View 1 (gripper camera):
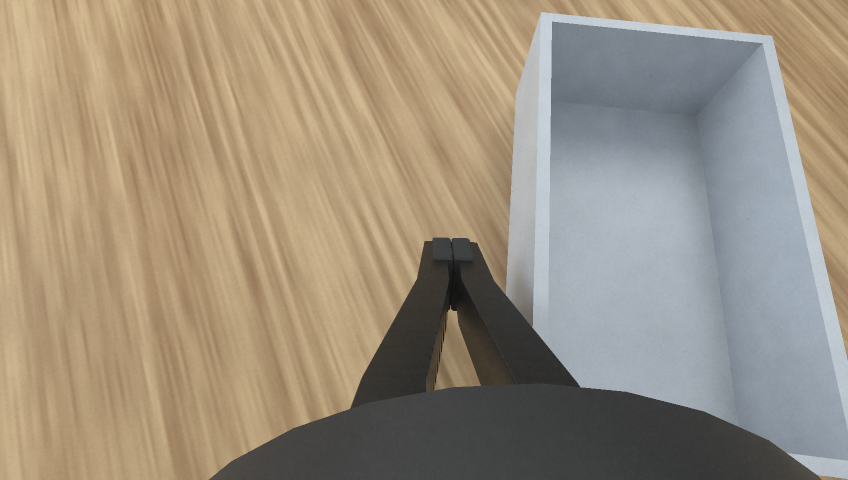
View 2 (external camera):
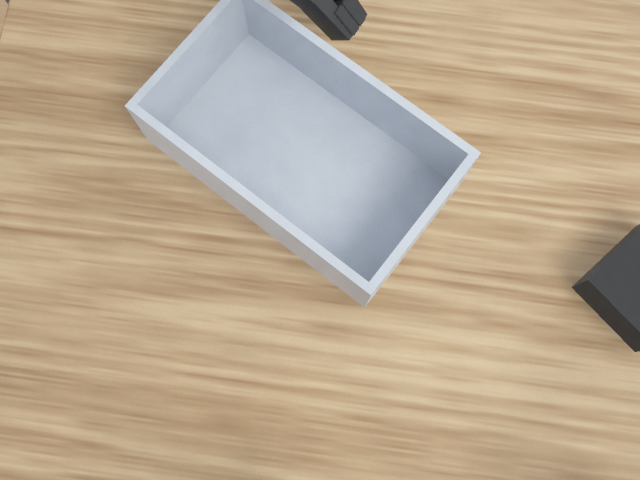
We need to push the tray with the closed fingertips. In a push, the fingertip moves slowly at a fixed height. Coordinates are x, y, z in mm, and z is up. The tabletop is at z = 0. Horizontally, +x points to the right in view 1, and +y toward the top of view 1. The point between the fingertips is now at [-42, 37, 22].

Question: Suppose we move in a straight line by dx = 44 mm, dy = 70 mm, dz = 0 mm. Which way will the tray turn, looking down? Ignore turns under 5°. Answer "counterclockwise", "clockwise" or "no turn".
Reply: clockwise

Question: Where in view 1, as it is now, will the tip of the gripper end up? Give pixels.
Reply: [559, 92]

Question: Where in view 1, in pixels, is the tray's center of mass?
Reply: [633, 235]

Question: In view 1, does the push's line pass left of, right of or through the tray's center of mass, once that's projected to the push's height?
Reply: Left of it

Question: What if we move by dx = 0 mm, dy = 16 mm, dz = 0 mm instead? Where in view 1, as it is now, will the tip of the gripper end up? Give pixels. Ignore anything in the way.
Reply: [448, 218]

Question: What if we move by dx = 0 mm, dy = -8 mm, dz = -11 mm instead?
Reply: [447, 295]
